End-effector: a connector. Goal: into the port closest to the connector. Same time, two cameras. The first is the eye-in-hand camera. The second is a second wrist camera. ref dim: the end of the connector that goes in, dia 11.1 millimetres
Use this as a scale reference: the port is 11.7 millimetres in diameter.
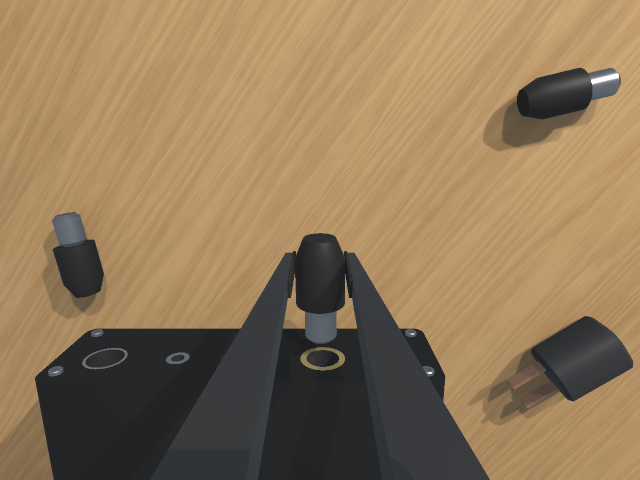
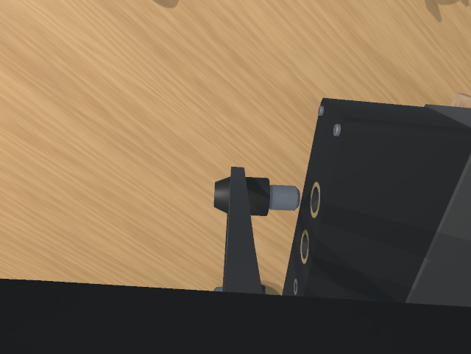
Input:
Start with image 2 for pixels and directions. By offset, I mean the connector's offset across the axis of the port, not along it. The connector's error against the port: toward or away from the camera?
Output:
Away
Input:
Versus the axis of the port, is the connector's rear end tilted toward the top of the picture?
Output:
no
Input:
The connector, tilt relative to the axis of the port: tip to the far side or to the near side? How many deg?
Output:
2° to the far side
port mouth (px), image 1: (322, 358)
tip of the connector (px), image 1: (321, 338)
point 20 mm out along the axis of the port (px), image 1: (322, 306)
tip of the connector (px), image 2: (298, 198)
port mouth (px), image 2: (315, 199)
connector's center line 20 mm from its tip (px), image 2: (253, 196)
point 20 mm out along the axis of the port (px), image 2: (270, 195)
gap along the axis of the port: 7.3 mm
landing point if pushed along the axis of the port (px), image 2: (314, 199)
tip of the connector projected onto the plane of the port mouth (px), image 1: (321, 356)
